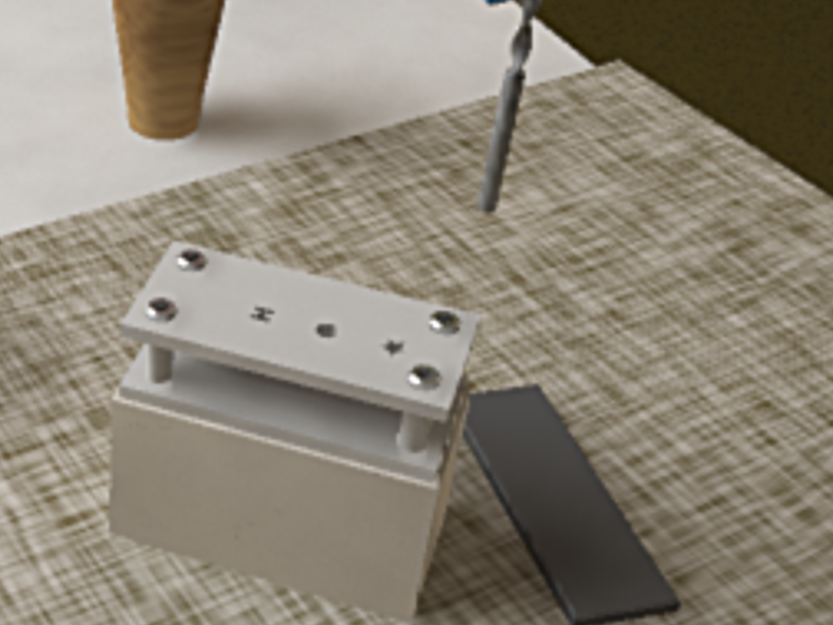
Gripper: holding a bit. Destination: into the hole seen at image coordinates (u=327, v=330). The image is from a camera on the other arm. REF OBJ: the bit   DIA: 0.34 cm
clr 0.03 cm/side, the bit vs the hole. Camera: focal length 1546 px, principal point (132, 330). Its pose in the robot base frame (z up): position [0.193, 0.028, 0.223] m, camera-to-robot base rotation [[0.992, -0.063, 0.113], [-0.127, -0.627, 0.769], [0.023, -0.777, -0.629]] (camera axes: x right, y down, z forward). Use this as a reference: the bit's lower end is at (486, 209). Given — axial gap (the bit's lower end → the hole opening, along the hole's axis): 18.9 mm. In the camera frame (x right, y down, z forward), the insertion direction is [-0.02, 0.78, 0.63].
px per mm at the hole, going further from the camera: 3.5
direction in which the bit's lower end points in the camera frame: [-0.07, 0.85, 0.52]
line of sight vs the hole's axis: 52°
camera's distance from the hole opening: 27.4 cm
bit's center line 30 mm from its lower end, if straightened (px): (517, 56)
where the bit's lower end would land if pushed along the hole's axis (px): (468, 295)

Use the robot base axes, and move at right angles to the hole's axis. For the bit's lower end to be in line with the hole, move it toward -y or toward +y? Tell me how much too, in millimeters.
-y, 7.4 mm

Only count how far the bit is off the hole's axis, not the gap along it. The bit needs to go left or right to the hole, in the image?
Left

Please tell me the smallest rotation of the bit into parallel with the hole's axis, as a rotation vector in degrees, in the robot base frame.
[7, -4, 0]

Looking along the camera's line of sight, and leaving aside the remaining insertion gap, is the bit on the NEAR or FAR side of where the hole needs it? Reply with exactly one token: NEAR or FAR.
FAR

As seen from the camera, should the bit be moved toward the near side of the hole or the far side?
near

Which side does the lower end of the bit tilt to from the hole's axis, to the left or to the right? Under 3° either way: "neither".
neither

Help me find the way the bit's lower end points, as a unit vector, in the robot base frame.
[-0.07, -0.13, -0.99]

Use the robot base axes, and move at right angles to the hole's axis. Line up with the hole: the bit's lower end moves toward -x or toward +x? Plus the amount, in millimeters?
-x, 28.0 mm

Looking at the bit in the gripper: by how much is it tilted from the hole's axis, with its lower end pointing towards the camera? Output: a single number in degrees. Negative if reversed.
8

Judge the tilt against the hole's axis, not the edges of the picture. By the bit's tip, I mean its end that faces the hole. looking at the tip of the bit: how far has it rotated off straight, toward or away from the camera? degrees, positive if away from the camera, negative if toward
-8°
